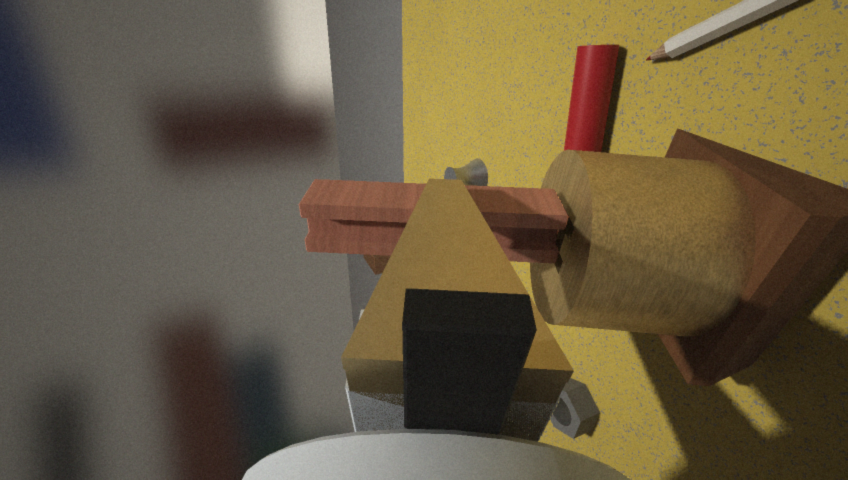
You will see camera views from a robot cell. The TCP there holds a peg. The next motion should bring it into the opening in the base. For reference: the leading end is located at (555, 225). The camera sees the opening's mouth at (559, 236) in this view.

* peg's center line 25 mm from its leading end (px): (494, 222)
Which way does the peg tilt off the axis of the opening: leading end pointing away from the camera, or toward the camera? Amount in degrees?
toward, 1°
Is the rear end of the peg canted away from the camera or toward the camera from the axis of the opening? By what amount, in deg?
away, 1°
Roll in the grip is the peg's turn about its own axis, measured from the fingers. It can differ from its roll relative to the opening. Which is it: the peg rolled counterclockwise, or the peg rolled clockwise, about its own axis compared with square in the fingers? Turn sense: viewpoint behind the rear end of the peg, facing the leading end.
counterclockwise
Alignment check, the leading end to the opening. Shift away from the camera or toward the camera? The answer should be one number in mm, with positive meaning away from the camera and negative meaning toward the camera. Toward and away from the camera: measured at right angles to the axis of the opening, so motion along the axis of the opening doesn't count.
2.7
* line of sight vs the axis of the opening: 71°
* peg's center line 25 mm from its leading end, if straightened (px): (494, 220)
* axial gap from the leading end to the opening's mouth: 2.7 mm
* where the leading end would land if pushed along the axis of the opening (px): (562, 226)
